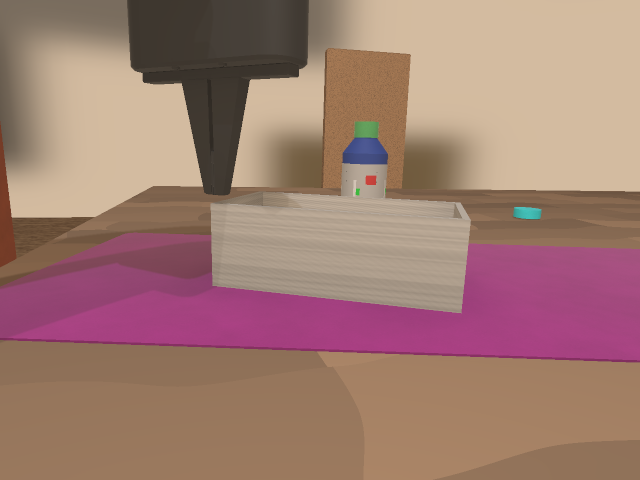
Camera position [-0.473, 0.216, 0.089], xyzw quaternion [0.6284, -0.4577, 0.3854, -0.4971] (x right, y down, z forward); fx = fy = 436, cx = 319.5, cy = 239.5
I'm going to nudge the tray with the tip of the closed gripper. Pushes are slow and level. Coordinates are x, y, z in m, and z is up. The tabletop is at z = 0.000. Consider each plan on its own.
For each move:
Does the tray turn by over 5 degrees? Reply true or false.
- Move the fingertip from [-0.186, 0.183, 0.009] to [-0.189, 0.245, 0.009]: false
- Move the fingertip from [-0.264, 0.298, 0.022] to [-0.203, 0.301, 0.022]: true
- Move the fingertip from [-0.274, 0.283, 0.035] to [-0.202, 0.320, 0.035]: true
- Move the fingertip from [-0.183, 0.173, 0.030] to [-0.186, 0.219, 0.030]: false
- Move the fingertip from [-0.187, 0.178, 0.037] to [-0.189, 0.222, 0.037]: false
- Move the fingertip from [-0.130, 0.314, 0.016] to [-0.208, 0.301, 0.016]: true
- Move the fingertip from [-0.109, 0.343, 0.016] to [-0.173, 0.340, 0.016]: true
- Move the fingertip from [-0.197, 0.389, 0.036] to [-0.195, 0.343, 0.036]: false
